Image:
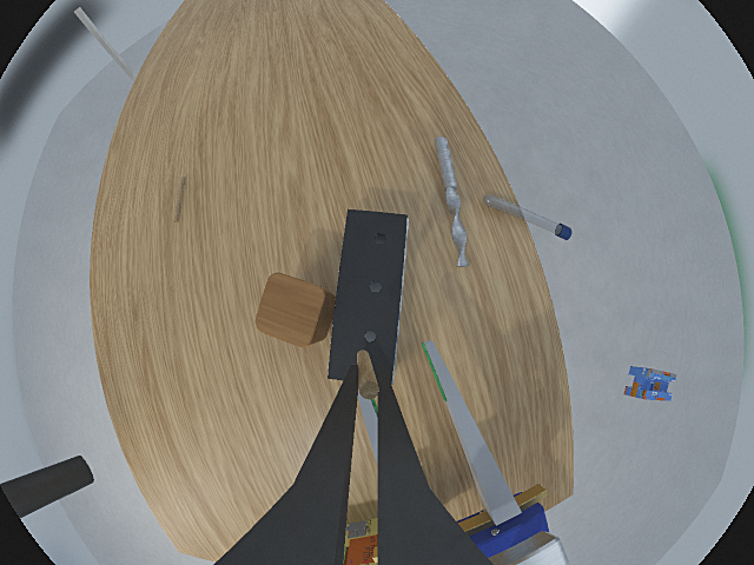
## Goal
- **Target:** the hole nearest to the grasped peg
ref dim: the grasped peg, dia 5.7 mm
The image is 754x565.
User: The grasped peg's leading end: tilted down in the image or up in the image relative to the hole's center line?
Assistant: up
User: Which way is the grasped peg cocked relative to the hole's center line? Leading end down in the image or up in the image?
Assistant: up
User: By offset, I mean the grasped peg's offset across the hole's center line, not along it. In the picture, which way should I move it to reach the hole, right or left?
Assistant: right
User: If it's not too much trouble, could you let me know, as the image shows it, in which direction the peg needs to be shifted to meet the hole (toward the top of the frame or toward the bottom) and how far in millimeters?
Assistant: Toward the top of the frame, 6.9 mm
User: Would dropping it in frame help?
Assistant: No
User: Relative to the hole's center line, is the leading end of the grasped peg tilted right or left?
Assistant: left
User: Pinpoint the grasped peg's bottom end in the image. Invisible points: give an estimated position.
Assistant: (362, 355)
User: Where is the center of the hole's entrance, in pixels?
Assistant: (370, 336)
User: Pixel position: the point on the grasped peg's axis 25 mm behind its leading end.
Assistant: (365, 368)
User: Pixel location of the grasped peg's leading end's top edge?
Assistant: (362, 349)
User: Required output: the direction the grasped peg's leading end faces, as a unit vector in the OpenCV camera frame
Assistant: [-0.09, 0.08, 0.99]
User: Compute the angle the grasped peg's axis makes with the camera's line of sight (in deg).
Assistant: 11
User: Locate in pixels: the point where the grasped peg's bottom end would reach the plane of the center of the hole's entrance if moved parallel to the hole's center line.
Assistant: (366, 347)
